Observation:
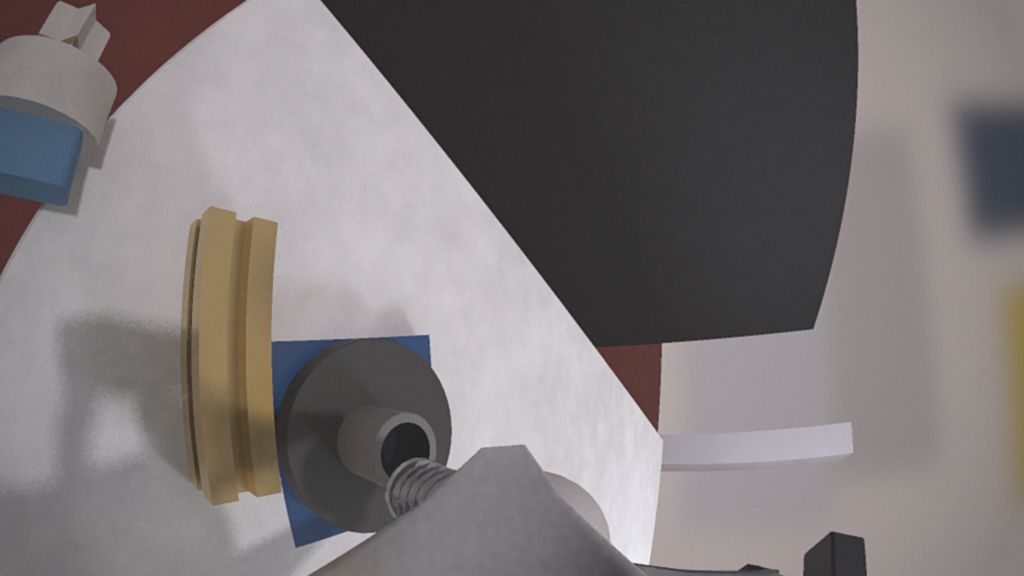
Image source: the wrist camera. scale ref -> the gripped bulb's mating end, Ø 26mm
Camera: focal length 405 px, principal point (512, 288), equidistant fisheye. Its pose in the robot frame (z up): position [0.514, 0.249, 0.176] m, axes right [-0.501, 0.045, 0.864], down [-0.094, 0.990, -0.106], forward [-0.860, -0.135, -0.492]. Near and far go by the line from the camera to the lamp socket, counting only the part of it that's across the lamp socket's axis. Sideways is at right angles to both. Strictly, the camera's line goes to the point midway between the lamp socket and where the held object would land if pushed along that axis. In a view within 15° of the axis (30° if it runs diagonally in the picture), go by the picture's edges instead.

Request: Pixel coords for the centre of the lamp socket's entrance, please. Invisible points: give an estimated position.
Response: (406, 452)

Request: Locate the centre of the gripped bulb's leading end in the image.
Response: (414, 490)

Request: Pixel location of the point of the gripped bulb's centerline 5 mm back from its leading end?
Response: (422, 494)

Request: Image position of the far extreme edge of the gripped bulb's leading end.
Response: (438, 496)

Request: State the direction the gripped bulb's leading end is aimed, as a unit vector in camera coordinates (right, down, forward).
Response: [-0.73, 0.06, 0.68]

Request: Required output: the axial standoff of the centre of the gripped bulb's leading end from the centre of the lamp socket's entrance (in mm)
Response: 28.5 mm

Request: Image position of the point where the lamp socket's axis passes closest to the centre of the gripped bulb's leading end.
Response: (452, 465)

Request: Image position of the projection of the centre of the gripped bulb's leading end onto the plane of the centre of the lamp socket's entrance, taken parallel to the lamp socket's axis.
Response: (370, 472)

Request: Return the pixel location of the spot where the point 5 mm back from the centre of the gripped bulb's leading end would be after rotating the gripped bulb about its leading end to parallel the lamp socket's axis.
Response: (423, 493)

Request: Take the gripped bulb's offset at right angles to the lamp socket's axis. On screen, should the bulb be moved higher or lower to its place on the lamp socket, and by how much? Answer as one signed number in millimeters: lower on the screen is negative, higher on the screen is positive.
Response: +13.4 mm

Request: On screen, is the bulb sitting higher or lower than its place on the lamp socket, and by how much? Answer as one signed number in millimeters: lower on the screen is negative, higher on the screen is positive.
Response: -13.4 mm

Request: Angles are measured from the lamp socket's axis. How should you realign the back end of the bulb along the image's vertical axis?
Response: Tilt it up

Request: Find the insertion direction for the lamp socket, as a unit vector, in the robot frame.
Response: [-0.12, -0.01, -0.99]

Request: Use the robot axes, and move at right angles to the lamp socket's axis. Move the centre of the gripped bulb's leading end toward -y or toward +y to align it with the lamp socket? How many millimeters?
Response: -y, 5.0 mm

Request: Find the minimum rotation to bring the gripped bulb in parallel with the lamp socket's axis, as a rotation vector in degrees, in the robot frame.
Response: [3, -6, 0]

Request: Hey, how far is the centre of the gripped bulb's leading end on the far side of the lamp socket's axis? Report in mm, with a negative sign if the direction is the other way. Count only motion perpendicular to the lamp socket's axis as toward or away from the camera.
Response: -15.0

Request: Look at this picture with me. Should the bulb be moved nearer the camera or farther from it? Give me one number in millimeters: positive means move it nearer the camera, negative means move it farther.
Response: -15.0 mm

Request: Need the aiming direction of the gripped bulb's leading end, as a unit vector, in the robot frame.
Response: [-0.22, -0.06, -0.97]

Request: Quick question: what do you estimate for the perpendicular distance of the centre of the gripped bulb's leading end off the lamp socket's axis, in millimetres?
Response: 20.1 mm
